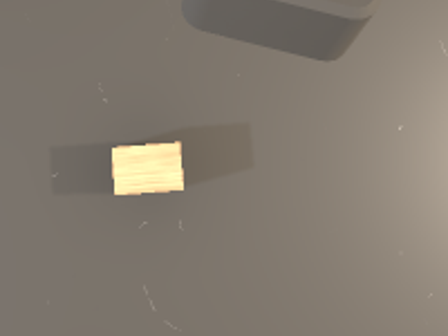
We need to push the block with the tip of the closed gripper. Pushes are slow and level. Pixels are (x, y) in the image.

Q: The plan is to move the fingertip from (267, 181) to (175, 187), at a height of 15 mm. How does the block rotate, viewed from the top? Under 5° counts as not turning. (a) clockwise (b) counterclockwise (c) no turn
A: a
